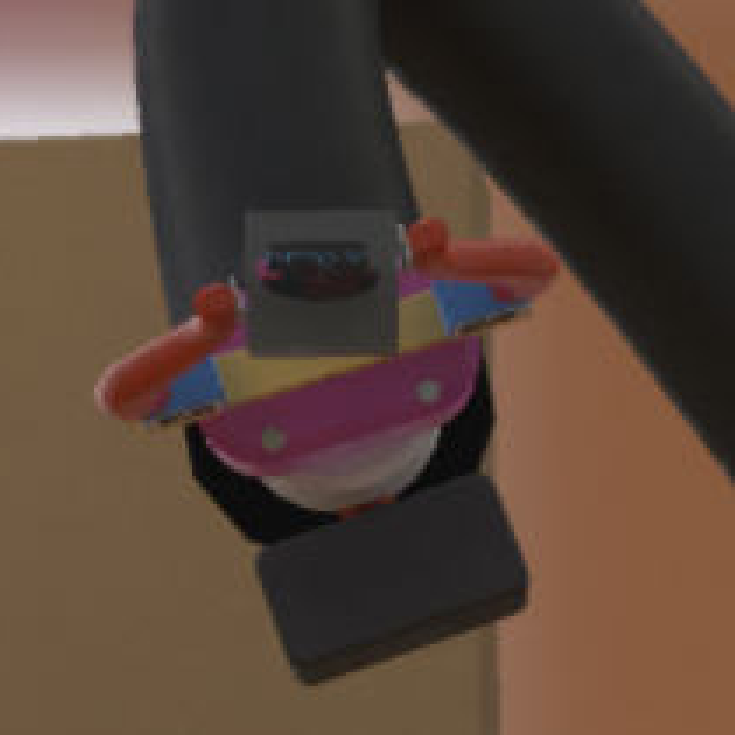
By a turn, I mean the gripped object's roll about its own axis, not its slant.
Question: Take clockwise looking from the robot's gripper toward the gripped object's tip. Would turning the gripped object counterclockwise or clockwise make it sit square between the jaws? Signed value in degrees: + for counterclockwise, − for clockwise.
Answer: -16
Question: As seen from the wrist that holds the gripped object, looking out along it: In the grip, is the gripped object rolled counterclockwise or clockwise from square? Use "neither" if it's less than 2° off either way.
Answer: counterclockwise
